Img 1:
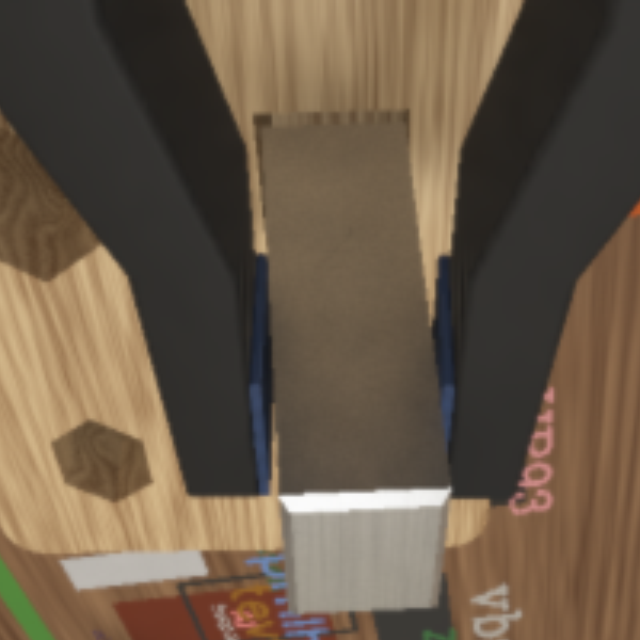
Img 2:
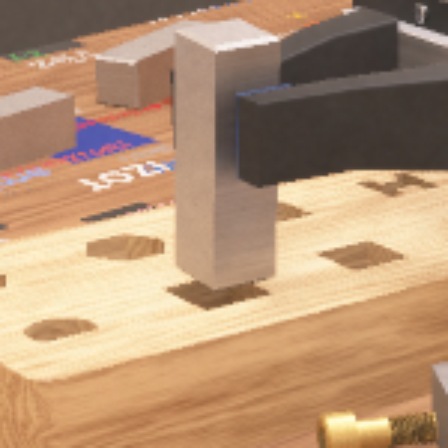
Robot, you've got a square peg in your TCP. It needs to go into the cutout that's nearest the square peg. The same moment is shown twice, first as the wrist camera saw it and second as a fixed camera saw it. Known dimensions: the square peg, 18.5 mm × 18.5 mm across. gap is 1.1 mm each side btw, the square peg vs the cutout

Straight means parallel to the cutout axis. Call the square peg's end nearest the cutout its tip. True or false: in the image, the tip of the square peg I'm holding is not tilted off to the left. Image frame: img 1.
False

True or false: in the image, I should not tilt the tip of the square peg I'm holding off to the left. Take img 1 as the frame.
True

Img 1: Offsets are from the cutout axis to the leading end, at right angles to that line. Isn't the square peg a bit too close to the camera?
Yes
